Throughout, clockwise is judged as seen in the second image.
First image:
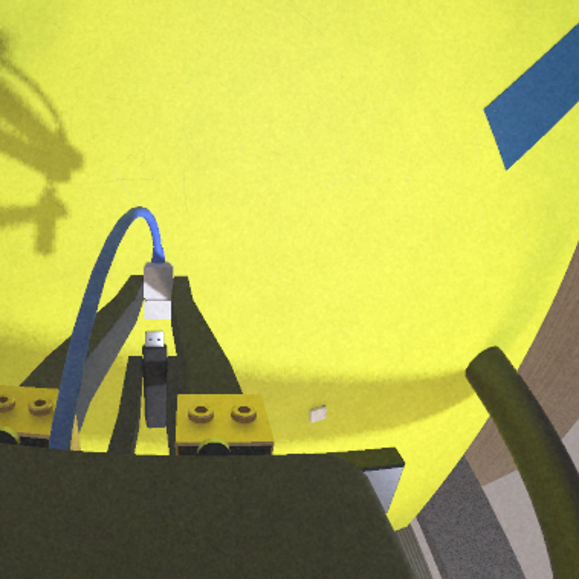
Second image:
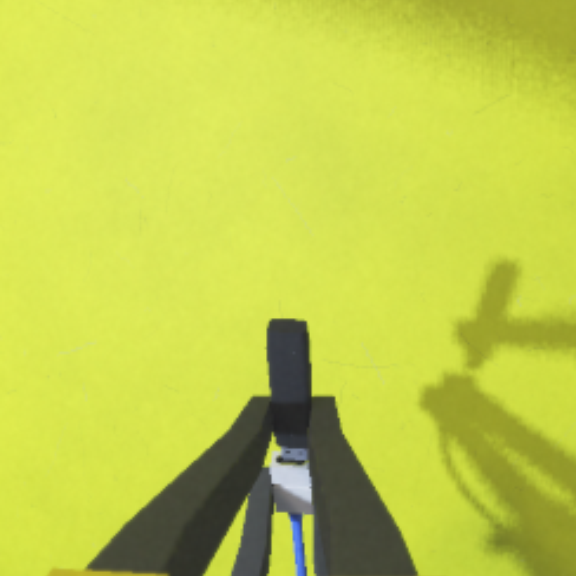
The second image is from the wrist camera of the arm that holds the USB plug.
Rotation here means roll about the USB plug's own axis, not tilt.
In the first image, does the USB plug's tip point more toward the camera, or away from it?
Toward
